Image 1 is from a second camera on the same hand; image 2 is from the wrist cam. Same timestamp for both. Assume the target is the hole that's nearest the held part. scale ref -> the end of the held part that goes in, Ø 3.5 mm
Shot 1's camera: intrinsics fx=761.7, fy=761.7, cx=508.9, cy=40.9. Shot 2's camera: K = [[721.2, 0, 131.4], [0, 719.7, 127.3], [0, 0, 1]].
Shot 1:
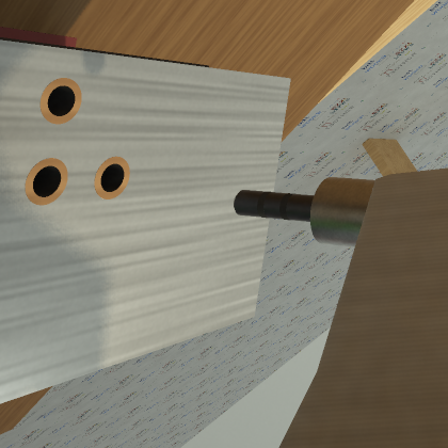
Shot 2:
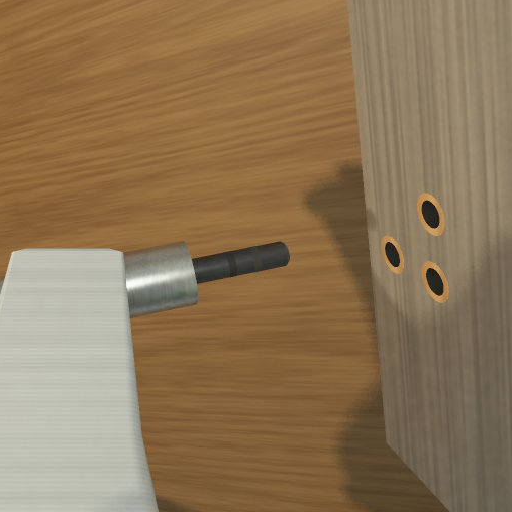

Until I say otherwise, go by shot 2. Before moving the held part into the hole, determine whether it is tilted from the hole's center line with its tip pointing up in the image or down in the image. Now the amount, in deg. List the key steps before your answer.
Tip at (286, 252)
20 mm back along its center line: (146, 281)
If it were straight, that would be at (149, 289)
The difference has a component of 9.3 px up in the image
At about 7.57 px/mm, that's 9.3 / 7.57 = 1.2 mm
Its rear end leans asin(1.2 / 20) = 3° that way, so its tip points down in the image
=> 3° down

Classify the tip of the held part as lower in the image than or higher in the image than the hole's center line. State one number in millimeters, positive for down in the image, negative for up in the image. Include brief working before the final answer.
Tip at (286, 252), hole at (430, 214)
Gap along the axis ≈ 22.9 mm
Pushed straight in, it lands at (430, 213)
Its miss has a component of 0.5 px up in the image
Scale that way ≈ 7.06 px/mm
Offset = 0.5 / 7.06 = 0.1 mm
=> -0.1

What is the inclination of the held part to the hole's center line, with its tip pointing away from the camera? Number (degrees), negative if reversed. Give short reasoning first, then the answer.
Tip at (286, 252)
20 mm back along its center line: (146, 281)
If it were straight, that would be at (149, 289)
The difference has a component of 1.5 px farther from the camera
At about 1.23 px/mm, that's 1.5 / 1.23 = 1.2 mm
Its rear end leans asin(1.2 / 20) = 3° that way, so its tip points closer to the camera
=> -3

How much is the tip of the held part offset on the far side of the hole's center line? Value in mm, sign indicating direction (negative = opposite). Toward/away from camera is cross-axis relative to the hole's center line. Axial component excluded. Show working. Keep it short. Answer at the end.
Shot 2: tip at (286, 252), hole at (430, 214)
Shot 1: tip at (239, 202), hole at (112, 177)
Let g be the gap along the axis, d the offset away from shot 2's camera, and s the offset downward in shot 2
s ≈ -0.1 mm
In shot 2 it looks 19.6 mm out along the axis: 0.85 g + 0.52 d = 19.6
In shot 1 it looks 16.3 mm out along the axis: 0.71 g - 0.44 d - 0.55 s = 16.3
Solving: g = 23.0 mm, d = 0.1 mm
=> 0.1
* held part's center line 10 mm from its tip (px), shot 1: (301, 207)
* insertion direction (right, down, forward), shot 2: [0.96, -0.21, 0.19]
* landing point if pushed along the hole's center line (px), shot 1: (112, 177)

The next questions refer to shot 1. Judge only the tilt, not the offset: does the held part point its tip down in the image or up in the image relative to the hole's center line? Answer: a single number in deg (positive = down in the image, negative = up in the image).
5

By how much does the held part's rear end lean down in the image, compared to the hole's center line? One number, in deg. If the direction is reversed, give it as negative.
-5
